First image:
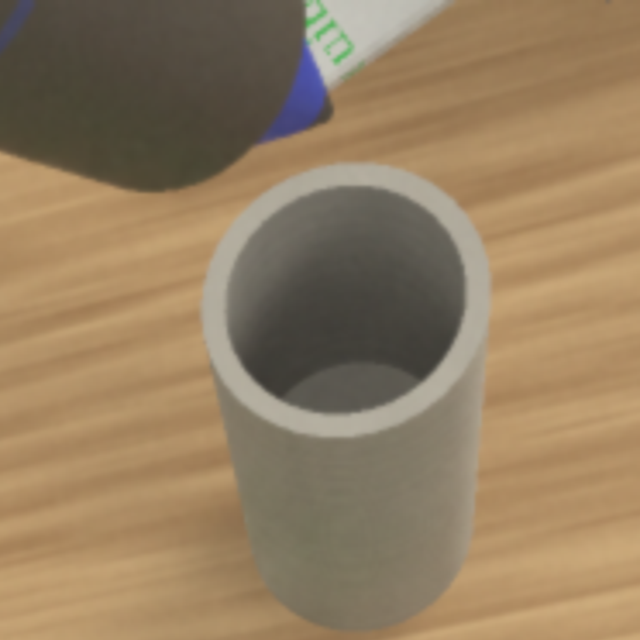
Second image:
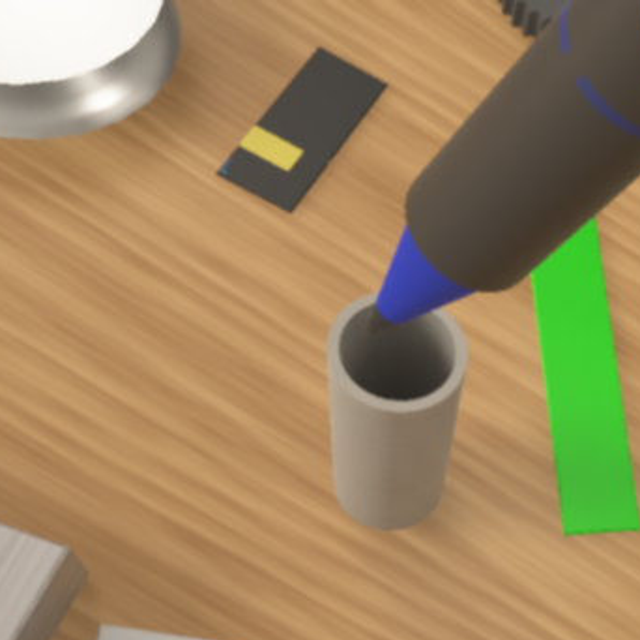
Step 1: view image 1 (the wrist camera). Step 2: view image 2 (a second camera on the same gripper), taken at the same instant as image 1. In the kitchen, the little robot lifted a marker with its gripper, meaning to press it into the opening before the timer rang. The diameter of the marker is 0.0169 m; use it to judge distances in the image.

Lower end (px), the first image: (321, 111)
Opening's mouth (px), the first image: (344, 299)
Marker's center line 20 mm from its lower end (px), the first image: (222, 66)
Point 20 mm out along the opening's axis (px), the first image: (336, 188)
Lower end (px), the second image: (372, 328)
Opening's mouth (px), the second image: (398, 350)
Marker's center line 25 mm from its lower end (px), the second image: (452, 247)
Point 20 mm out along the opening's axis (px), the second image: (402, 286)
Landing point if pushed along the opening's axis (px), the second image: (371, 381)
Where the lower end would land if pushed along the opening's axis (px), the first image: (329, 213)
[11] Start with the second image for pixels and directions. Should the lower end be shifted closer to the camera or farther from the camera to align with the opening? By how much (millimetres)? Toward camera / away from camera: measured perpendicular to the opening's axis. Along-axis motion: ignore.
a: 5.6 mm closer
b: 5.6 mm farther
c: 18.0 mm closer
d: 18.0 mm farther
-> b
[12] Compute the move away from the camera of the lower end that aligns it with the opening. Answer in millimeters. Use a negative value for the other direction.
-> 5.6
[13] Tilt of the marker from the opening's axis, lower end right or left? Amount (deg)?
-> 22 degrees left
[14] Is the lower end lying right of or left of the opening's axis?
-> Left
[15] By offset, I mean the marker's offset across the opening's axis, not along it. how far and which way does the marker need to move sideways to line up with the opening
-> 3.8 mm right
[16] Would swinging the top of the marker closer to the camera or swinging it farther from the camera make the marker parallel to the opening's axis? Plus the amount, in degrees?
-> 1 degree closer
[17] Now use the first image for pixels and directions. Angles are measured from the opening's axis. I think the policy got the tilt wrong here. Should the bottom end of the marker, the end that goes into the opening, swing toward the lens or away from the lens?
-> toward
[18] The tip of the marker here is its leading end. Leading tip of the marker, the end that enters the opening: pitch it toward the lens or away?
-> Toward the lens
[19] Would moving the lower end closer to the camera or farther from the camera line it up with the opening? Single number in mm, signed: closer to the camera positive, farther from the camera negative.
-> 6.7
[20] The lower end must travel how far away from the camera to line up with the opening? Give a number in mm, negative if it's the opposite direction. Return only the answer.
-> -6.7
